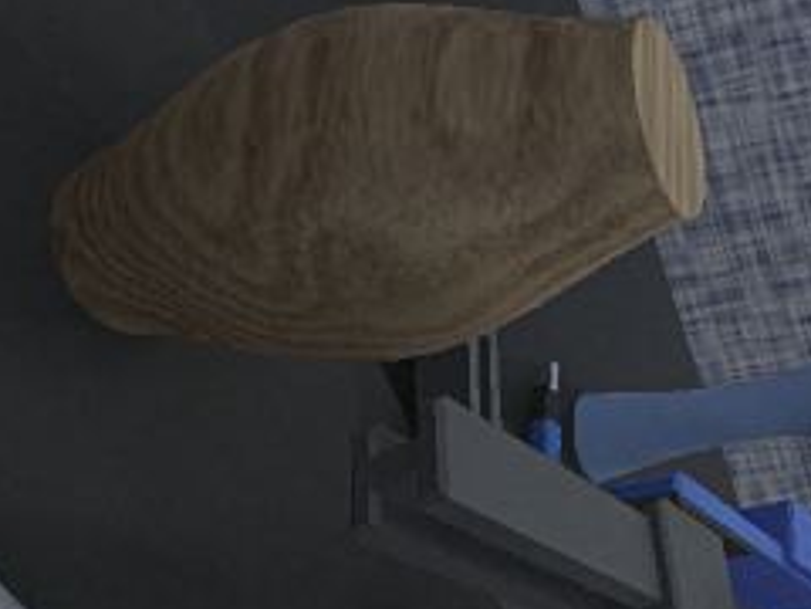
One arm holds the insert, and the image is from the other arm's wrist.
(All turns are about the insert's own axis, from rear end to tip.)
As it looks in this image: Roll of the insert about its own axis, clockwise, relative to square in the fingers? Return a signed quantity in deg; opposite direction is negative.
-10
